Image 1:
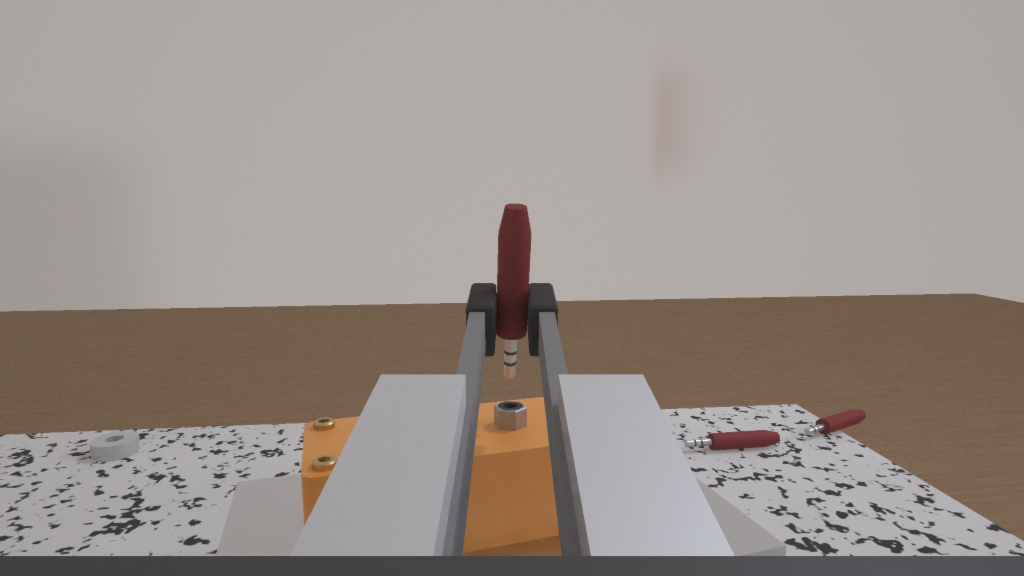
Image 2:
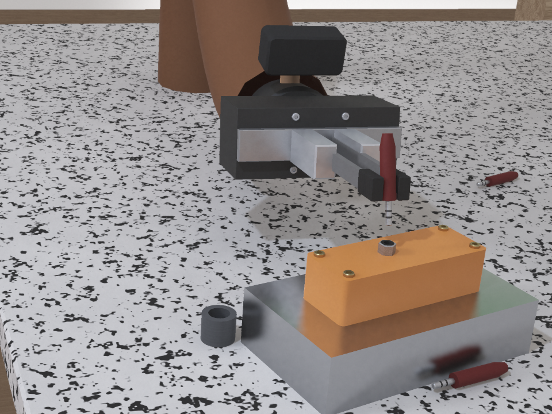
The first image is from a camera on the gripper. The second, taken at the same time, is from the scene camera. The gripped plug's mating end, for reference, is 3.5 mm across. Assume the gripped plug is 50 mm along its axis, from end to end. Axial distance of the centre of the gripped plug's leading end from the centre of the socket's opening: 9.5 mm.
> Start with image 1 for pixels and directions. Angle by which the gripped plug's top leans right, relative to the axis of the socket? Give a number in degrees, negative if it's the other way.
2

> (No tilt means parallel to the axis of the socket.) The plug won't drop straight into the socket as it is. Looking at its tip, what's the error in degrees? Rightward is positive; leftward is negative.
-2°
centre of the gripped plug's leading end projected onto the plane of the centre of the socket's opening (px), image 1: [509, 407]
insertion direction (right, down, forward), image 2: [-0.07, 0.92, 0.37]

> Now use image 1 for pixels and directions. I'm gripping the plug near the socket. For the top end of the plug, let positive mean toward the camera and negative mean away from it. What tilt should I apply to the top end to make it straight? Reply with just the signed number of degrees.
-15

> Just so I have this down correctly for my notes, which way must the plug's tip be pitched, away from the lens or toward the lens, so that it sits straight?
Toward
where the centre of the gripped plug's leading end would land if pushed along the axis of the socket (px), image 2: [386, 241]
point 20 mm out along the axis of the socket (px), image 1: [510, 338]
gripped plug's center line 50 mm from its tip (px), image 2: [387, 133]
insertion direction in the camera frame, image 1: [0.00, 0.99, 0.15]
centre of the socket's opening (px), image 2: [387, 242]
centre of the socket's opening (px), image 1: [510, 405]
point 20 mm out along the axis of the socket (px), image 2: [391, 208]
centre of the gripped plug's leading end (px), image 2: [388, 225]
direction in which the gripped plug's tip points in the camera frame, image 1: [-0.03, 0.91, 0.41]

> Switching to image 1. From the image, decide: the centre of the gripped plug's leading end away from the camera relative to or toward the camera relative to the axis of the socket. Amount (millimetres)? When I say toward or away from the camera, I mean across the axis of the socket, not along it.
toward, 1.7 mm
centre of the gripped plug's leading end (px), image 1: [509, 375]

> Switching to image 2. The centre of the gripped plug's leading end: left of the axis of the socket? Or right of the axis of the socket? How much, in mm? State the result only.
left, 0.4 mm

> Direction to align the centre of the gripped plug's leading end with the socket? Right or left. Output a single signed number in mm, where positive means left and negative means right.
-0.4
